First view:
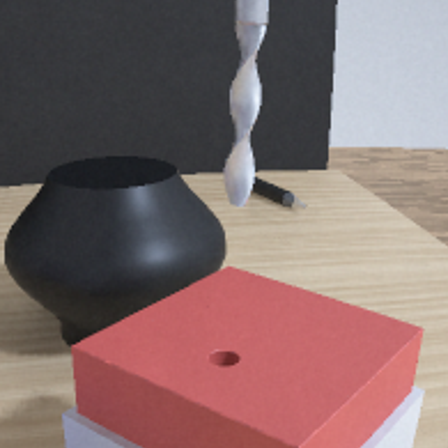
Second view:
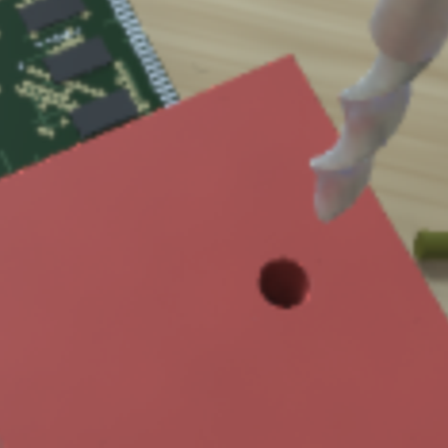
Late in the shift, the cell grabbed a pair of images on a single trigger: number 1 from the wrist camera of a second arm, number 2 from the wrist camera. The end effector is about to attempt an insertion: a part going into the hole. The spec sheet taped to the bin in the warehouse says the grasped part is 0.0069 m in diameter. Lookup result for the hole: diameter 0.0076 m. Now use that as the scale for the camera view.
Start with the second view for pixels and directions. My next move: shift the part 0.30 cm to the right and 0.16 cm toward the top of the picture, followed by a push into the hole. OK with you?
Not yet. Tilt the part's tail end 3.6° to the right, pivoting on its bottom. Then make that move, and push it straight in.

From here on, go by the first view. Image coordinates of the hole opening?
(223, 357)

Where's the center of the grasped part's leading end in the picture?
(236, 203)

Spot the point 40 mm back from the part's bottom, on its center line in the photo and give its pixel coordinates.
(250, 23)

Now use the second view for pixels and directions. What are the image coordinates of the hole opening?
(284, 283)

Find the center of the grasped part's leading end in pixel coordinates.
(327, 195)

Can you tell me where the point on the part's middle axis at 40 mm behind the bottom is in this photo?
(407, 30)

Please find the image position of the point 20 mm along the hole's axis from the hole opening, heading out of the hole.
(316, 236)

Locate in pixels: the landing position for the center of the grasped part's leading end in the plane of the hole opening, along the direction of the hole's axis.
(265, 293)

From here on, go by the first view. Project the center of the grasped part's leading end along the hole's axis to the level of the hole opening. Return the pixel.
(231, 352)
